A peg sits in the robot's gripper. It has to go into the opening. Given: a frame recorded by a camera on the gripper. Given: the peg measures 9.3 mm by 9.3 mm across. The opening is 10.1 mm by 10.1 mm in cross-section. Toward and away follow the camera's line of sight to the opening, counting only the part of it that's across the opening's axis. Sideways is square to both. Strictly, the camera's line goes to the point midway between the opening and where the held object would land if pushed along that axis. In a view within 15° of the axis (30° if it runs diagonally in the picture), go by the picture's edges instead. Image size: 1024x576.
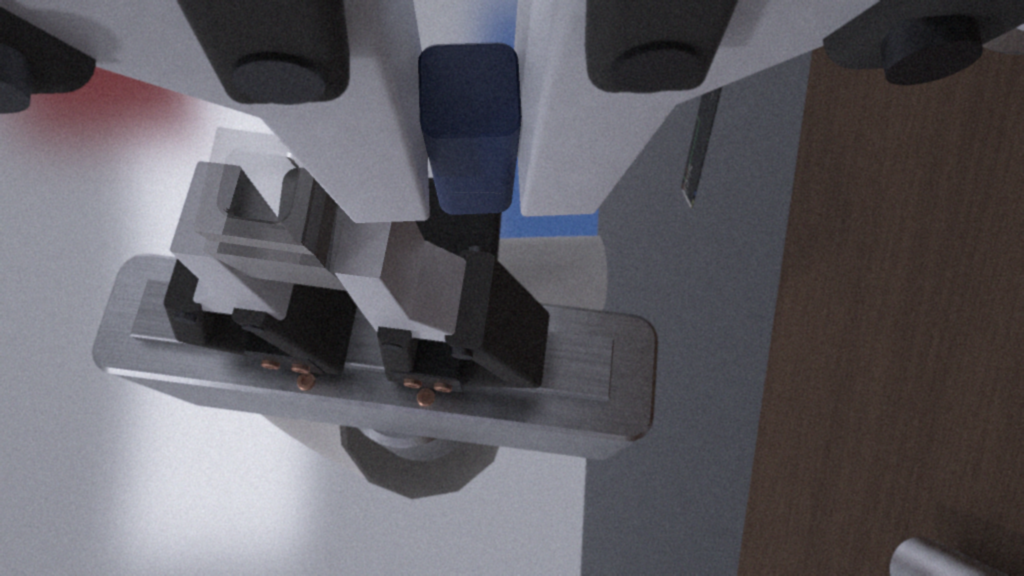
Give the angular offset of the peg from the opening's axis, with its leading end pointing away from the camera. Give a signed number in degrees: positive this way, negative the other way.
0
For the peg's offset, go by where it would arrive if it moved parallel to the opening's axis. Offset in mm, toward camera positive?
19.2 mm
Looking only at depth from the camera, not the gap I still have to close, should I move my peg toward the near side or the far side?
Toward the far side.
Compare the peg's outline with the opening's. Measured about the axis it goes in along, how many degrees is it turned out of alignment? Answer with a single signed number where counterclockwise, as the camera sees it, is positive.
+11 degrees
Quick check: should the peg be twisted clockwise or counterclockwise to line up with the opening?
clockwise
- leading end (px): (474, 179)
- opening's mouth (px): (258, 184)
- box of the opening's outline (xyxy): [217, 147, 299, 222]
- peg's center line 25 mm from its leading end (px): (469, 91)
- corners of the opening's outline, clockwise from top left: (231, 147), (299, 157), (286, 222), (217, 212)
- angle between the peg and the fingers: 2°
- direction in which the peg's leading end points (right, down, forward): [-0.03, 0.18, 0.98]
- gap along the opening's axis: 13.0 mm
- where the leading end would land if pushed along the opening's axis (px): (476, 207)
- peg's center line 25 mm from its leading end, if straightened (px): (469, 91)
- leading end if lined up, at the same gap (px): (225, 152)
